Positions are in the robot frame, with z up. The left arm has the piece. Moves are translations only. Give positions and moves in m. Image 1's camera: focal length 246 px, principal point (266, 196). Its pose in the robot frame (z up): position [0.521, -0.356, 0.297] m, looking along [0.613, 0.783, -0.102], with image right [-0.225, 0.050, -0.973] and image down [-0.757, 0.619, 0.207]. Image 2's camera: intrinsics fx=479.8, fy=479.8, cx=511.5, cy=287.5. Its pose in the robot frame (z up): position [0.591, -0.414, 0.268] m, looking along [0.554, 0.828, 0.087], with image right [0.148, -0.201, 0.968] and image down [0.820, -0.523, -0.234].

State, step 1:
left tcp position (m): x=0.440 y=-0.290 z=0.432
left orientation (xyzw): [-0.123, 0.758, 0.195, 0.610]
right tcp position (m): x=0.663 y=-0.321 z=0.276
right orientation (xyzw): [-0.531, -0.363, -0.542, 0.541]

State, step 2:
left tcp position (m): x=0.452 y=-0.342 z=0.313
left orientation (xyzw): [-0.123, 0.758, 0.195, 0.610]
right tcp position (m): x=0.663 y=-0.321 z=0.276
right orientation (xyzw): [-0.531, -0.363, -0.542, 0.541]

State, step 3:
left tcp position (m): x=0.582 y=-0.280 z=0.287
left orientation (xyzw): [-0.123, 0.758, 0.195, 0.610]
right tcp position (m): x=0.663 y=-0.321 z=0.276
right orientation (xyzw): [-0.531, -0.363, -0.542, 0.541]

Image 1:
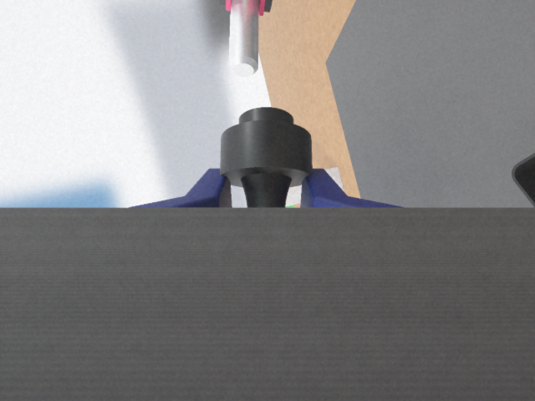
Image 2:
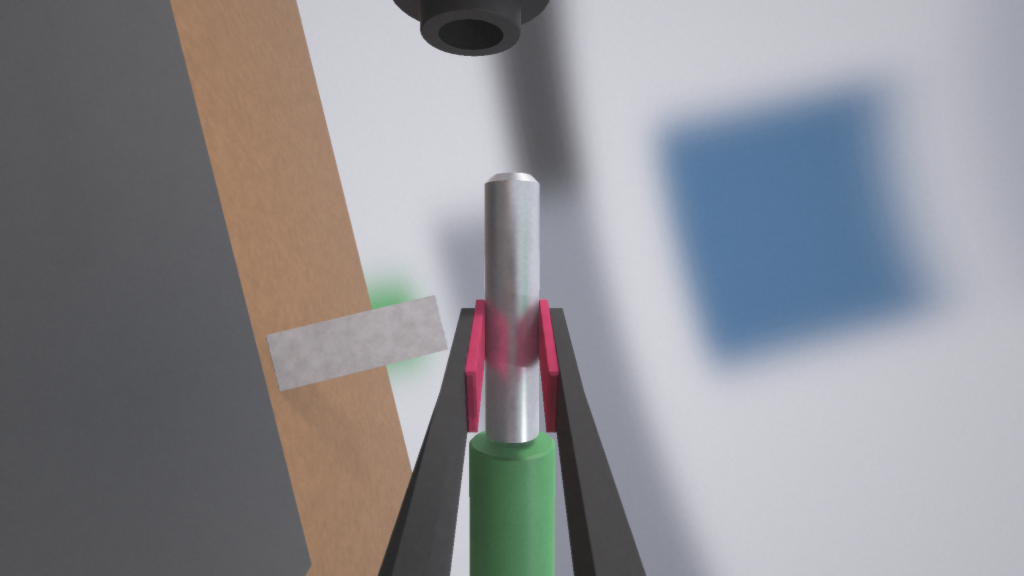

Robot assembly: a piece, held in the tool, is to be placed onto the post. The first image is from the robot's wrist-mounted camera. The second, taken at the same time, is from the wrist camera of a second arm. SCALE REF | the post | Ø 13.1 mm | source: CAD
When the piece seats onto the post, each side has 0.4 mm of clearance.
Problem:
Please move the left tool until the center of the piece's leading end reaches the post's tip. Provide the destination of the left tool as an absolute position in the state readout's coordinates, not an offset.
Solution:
x=0.612 y=-0.287 z=0.290
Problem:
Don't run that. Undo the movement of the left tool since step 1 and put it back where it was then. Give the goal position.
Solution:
x=0.440 y=-0.290 z=0.432
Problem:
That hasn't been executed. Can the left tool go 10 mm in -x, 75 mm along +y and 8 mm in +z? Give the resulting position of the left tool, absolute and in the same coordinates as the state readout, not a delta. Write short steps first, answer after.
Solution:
Now at x=0.582 y=-0.280 z=0.287
Move by x=-0.010 y=0.075 z=0.008
x: 0.582 - 0.010 = 0.572
y: -0.280 + 0.075 = -0.205
z: 0.287 + 0.008 = 0.295
=> x=0.572 y=-0.205 z=0.295
